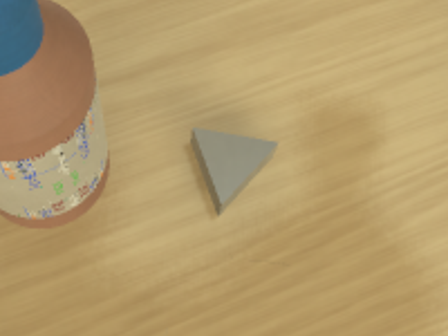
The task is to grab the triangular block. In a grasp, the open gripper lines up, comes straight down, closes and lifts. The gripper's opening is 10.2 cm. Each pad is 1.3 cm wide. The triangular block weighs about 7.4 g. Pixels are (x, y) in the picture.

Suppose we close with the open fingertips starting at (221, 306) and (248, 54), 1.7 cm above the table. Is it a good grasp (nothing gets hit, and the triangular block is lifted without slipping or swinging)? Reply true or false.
false
